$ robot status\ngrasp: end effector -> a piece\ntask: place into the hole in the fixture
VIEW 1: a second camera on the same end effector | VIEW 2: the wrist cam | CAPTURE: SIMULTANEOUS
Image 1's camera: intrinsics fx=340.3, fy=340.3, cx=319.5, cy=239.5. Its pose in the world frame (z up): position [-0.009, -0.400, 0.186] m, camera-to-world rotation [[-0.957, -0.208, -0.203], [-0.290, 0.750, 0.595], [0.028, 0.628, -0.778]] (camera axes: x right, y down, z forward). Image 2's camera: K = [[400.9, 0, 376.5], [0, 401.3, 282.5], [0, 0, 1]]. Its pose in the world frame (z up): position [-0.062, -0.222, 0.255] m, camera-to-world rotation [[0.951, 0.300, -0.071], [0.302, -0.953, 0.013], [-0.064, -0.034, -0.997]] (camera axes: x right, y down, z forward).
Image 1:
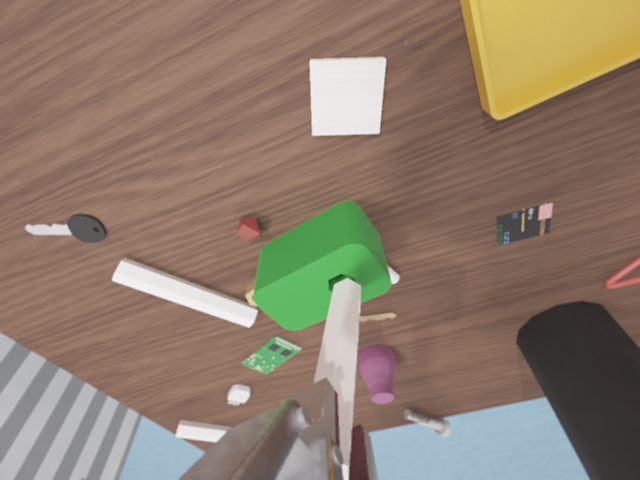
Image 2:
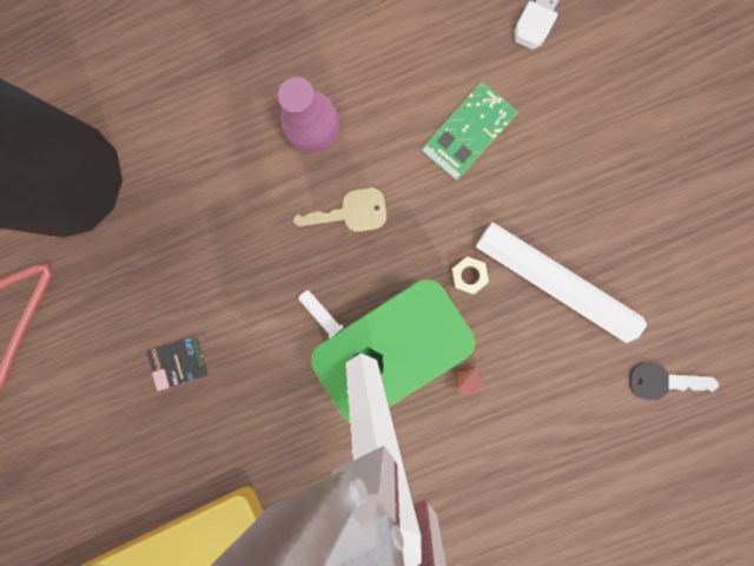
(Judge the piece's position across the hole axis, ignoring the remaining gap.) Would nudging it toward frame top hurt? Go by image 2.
No
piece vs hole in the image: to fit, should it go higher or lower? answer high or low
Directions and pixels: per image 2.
high
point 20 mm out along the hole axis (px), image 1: [344, 310]
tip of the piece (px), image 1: [347, 291]
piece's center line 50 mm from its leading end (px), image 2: [371, 427]
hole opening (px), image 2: [368, 364]
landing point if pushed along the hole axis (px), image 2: [363, 367]
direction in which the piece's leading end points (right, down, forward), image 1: [0.15, -0.39, 0.91]
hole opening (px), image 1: [341, 284]
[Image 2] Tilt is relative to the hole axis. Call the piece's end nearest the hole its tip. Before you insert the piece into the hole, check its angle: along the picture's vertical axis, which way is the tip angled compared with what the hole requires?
Up
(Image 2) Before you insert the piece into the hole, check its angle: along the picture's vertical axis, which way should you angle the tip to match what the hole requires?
Down
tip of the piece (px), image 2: [361, 369]
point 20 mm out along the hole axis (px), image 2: [365, 371]
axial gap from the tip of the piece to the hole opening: 7 mm
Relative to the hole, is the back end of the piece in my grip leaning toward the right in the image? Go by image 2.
Yes
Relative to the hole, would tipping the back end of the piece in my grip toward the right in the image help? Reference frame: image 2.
No
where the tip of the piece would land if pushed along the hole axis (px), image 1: [346, 282]
